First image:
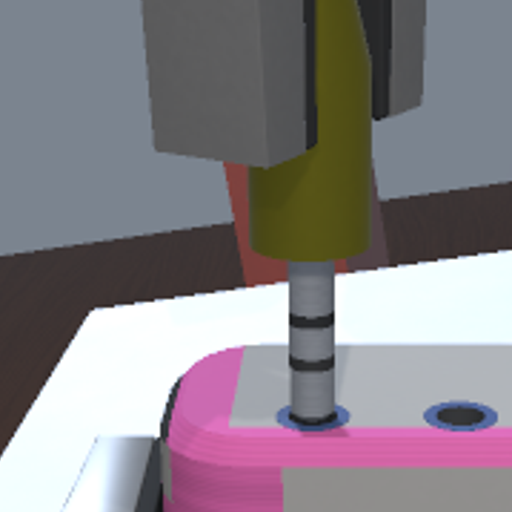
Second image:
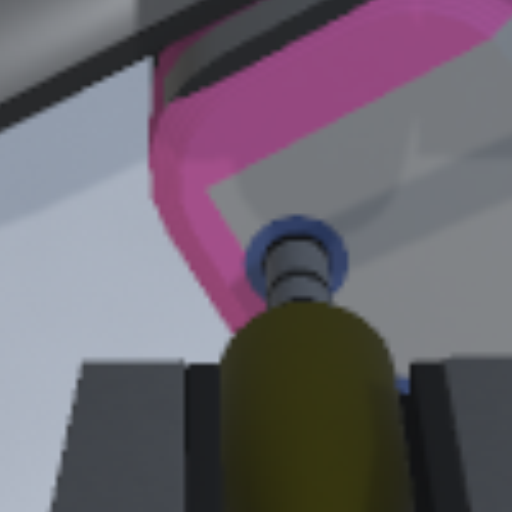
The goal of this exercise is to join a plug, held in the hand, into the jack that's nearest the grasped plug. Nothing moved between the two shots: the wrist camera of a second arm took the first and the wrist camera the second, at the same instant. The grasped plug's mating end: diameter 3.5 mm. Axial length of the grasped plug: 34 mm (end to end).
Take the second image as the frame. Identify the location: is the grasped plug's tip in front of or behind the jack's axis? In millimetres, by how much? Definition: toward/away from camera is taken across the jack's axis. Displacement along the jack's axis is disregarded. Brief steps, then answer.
The second image: tip at [296, 264], jack at [296, 263]
The first image: tip at [312, 414], jack at [312, 416]
Let g be the gap along the axis, d the offset away from the second image's camera, and s the offset to the right in the second image
s ≈ 0.0 mm
In the second image it looks 0.1 mm out along the axis: 0.43 g + 0.9 d = 0.1
In the first image it looks 0.1 mm out along the axis: 0.92 g - 0.18 d + 0.35 s = 0.1
Solving: g = 0.1 mm, d = 0.1 mm
Answer: 0.1 mm behind
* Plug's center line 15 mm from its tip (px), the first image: [310, 230]
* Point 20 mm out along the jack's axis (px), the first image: [309, 167]
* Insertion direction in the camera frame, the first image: [0.00, 0.94, 0.34]
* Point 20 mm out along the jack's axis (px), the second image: [310, 437]
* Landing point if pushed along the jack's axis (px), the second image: [296, 263]
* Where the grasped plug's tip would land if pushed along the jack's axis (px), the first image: [312, 416]

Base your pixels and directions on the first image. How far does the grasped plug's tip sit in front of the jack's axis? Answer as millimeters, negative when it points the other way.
0.0

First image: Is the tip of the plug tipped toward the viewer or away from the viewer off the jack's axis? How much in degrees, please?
0°
